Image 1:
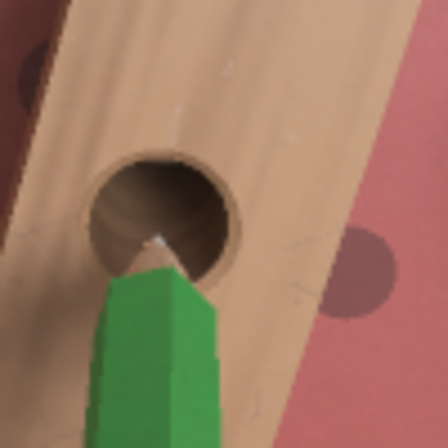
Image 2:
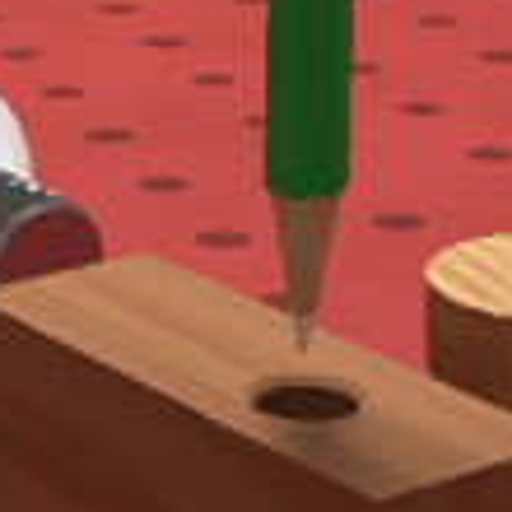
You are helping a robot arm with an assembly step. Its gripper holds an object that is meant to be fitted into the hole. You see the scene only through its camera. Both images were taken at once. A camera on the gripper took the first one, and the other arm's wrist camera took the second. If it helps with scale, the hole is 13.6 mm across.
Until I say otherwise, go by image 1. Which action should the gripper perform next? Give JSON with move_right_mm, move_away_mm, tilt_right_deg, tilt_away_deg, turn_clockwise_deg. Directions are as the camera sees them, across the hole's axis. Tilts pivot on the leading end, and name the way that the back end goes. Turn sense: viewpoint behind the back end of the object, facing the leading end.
{"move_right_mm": 0.1, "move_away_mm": 0.7, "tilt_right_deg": 0, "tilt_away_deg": 0, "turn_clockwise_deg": 0}
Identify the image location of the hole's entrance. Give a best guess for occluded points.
[158, 229]
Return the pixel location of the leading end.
[156, 241]
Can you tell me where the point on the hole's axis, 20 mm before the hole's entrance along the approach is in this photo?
[156, 300]
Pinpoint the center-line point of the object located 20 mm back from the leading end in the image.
[154, 315]
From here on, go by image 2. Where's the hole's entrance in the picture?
[306, 396]
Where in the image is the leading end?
[302, 352]
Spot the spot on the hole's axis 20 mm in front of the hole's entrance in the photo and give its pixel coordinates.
[310, 247]
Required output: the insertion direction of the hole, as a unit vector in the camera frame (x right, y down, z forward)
[0.00, 0.95, 0.30]
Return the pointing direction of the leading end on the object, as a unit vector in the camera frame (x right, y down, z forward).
[0.01, 0.95, 0.30]
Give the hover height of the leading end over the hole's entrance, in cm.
0.6 cm
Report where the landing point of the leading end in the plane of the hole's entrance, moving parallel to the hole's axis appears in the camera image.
[300, 395]
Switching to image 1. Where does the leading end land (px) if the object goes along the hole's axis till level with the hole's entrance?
[157, 222]
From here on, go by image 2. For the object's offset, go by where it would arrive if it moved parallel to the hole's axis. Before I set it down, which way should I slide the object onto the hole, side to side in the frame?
Right
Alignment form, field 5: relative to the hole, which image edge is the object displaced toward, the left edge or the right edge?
Left edge
